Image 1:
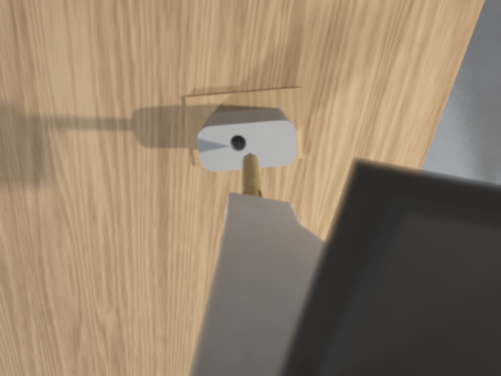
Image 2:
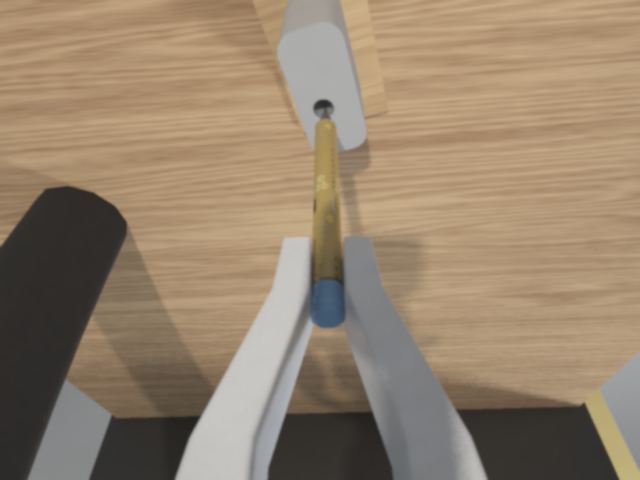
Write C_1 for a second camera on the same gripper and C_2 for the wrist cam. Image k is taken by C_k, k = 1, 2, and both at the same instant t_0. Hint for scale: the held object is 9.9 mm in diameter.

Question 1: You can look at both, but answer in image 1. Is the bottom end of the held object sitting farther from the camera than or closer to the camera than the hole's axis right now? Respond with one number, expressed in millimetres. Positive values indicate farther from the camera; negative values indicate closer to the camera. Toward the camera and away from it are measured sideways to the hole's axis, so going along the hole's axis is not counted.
+3

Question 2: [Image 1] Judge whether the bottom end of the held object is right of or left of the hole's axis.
right

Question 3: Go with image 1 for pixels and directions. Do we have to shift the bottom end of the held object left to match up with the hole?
yes
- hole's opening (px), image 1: x=237, y=143
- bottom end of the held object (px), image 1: x=249, y=152
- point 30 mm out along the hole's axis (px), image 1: x=237, y=155
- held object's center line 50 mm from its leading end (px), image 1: x=251, y=181
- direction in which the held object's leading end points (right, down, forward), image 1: [-0.02, -0.40, 0.92]
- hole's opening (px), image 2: x=323, y=109
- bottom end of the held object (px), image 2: x=325, y=108
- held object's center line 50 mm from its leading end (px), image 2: x=326, y=171
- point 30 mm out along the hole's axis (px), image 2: x=323, y=141
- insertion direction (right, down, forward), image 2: [0.00, -0.73, 0.68]
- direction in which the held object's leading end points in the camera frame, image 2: [0.00, -0.73, 0.68]
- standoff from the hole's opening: 15 mm
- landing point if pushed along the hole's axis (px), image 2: x=325, y=94
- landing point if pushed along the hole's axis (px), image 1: x=249, y=146

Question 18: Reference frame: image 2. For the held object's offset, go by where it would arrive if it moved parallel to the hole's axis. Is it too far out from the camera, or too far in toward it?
Too far in toward the camera, 8 mm.

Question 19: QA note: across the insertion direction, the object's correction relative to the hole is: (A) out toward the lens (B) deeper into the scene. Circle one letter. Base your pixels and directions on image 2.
B
